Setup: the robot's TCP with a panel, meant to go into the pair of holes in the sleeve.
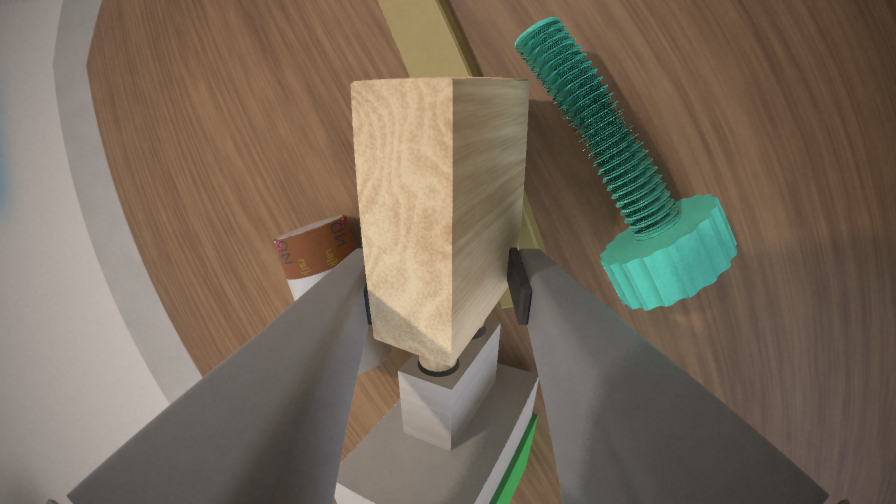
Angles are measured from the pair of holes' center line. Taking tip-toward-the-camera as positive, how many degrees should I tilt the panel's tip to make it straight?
4 degrees
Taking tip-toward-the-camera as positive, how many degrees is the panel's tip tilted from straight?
-4 degrees
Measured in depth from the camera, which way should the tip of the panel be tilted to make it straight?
Toward the camera
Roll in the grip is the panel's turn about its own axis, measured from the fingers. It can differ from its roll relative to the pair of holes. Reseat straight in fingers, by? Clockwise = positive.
-27°
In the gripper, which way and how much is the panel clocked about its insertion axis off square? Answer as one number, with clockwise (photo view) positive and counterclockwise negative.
27°
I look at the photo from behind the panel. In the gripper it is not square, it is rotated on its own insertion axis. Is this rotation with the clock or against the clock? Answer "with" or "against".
with
